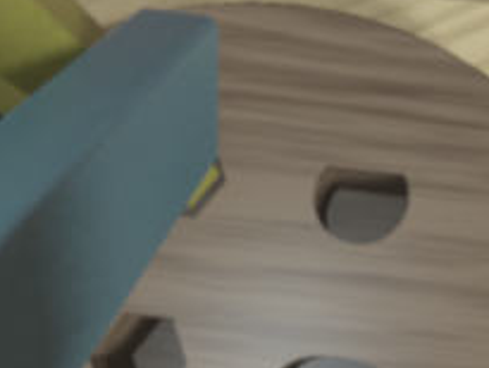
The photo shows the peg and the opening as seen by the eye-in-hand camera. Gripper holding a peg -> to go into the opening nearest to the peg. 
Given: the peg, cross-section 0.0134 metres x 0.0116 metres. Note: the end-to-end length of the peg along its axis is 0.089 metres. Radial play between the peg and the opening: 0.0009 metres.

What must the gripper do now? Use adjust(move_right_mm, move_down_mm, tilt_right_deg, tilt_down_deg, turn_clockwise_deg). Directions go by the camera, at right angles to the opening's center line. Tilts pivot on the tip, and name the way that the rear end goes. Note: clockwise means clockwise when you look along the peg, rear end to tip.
adjust(-0.6, 0.4, 0, 0, 0)
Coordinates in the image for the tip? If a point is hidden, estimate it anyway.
[180, 169]
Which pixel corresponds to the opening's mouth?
[180, 175]
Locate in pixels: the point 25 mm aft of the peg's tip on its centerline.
[128, 128]
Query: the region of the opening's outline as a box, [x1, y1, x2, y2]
[135, 135, 224, 217]
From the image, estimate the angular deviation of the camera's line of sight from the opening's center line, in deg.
20.0 degrees
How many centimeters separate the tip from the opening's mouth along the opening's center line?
0.26 cm
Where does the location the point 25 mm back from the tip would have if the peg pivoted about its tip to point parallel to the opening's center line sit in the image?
[129, 129]
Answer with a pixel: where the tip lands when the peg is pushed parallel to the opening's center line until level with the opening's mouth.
[184, 173]
